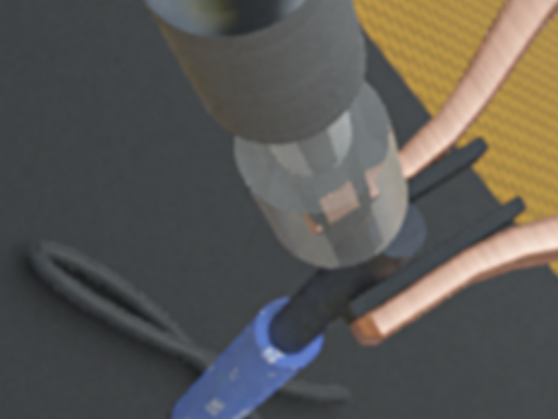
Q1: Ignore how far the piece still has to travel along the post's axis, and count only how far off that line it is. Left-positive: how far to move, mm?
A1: -11 mm
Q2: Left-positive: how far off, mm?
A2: 11 mm
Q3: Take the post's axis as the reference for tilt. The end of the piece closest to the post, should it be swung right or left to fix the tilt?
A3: It should be swung left.
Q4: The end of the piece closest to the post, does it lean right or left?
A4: It leans right.
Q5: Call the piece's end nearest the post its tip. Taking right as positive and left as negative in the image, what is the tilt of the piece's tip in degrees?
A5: 20.0°
